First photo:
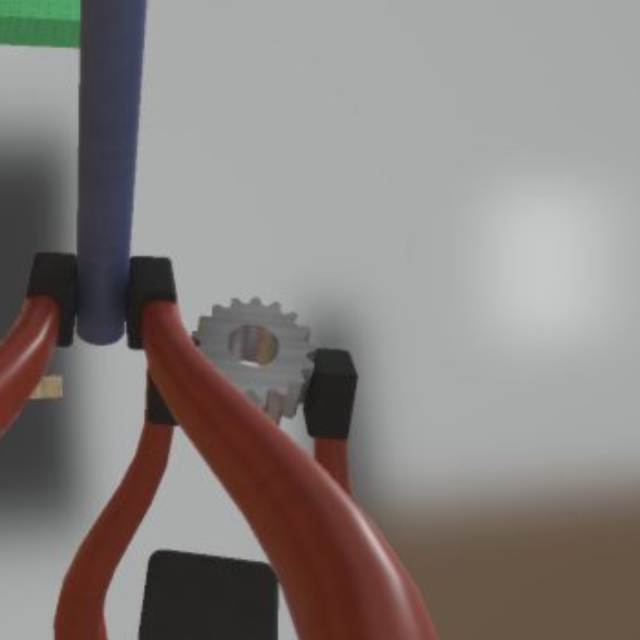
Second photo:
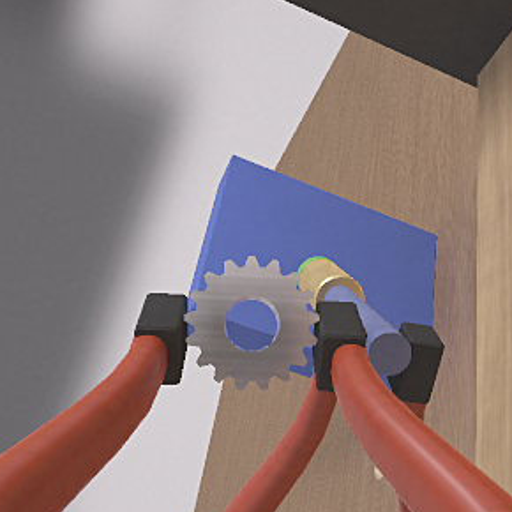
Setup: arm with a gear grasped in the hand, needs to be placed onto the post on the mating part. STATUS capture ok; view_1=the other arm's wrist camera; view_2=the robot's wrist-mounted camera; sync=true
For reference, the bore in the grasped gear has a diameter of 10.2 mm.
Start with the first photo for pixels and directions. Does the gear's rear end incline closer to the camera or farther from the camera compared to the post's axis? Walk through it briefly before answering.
Leading end at [253, 345]
10 mm back along its center line: [248, 373]
If it were straight, that would be at [245, 381]
The difference has a component of 7.5 px farther from the camera
At about 3.35 px/mm, that's 7.5 / 3.35 = 2.2 mm
Its rear end leans asin(2.2 / 10) = 13° that way, so its leading end points closer to the camera
Answer: farther

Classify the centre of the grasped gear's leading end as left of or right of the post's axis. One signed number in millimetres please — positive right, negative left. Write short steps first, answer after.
Leading end at [253, 345], post at [100, 328]
Gap along the axis ≈ 5.2 mm
Pushed straight on, it lands at [257, 325]
Its miss has a component of 155.2 px right
Scale that way ≈ 5.23 px/mm
Offset = 155.2 / 5.23 = 29.7 mm
Answer: +29.7

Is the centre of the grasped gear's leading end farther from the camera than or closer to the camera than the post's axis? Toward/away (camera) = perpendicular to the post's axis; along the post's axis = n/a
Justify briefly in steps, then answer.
The first photo: leading end at [253, 345], post at [100, 328]
The second photo: leading end at [251, 325], post at [389, 354]
Let g be the gap along the axis, d the offset away from the first photo's camera, and s the offset to the right in the first photo
s ≈ 29.7 mm
In the first photo it looks 2.0 mm out along the axis: 0.76 g - 0.65 d + 0.09 s = 2.0
In the second photo it looks -16.0 mm across the axis (right is positive): 0.71 d - 0.71 s = -16.0
Solving: g = 5.2 mm, d = 7.2 mm
Answer: farther

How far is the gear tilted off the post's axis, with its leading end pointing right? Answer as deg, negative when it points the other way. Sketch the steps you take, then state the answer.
Leading end at [253, 345]
10 mm back along its center line: [248, 373]
If it were straight, that would be at [245, 381]
The difference has a component of 2.2 px right
At about 4.9 px/mm, that's 2.2 / 4.9 = 0.4 mm
Its rear end leans asin(0.4 / 10) = 2° that way, so its leading end points left
Answer: -2
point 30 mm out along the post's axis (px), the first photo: [96, 434]
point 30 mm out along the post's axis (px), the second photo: [429, 396]
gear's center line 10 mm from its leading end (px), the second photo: [251, 323]
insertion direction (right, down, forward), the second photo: [-0.09, -0.21, 0.97]
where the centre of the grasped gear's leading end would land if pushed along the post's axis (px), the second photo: [250, 320]
